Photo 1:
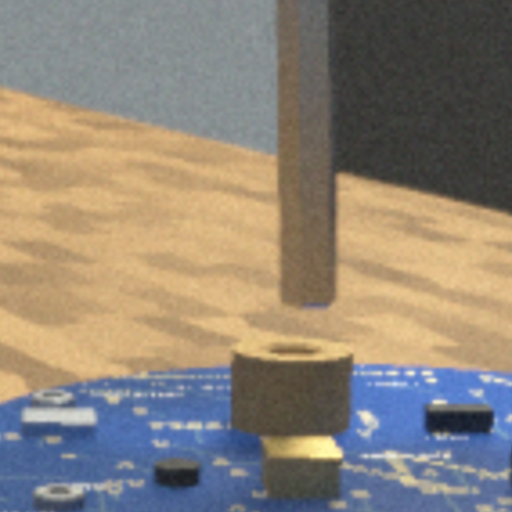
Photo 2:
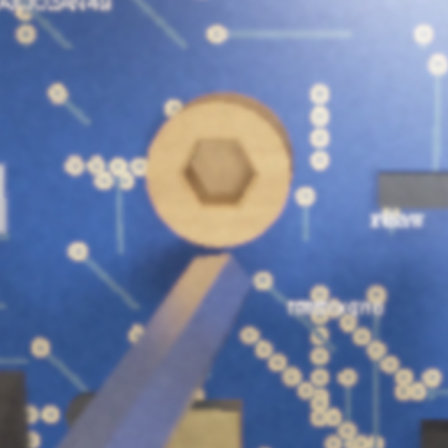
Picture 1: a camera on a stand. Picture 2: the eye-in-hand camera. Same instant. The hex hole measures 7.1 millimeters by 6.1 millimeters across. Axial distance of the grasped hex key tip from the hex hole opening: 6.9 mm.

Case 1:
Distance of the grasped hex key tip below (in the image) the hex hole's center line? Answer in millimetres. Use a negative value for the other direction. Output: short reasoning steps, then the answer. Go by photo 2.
Tip at (218, 285), hex hole at (218, 175)
Gap along the axis ≈ 6.9 mm
Pushed straight in, it lands at (224, 270)
Its miss has a component of 95.3 px down in the image
Scale that way ≈ 10.06 px/mm
Offset = 95.3 / 10.06 = 9.5 mm
So: 9.5
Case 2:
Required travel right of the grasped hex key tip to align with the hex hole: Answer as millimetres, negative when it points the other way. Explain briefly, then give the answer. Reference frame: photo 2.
Tip at (218, 285), hex hole at (218, 175)
Gap along the axis ≈ 6.9 mm
Pushed straight in, it lands at (224, 270)
Its miss has a component of 5.3 px right
Scale that way ≈ 10.14 px/mm
Offset = 5.3 / 10.14 = 0.5 mm
So: -0.5
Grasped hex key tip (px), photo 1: (308, 304)
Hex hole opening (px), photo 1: (292, 348)
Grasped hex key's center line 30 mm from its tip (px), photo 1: (306, 31)
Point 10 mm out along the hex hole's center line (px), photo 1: (295, 263)
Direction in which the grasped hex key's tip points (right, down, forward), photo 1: [0.00, 0.98, 0.21]
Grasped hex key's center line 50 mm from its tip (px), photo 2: (124, 436)
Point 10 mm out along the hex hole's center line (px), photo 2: (208, 192)
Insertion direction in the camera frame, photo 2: [0.04, -0.29, 0.96]
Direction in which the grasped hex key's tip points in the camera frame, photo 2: [0.08, -0.28, 0.96]
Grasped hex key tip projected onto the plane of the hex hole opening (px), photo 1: (306, 365)
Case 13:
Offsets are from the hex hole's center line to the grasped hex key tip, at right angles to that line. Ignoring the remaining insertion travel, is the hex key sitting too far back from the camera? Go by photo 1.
No.
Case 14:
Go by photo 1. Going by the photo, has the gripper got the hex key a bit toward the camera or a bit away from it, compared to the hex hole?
A bit toward the camera, 9.3 mm.
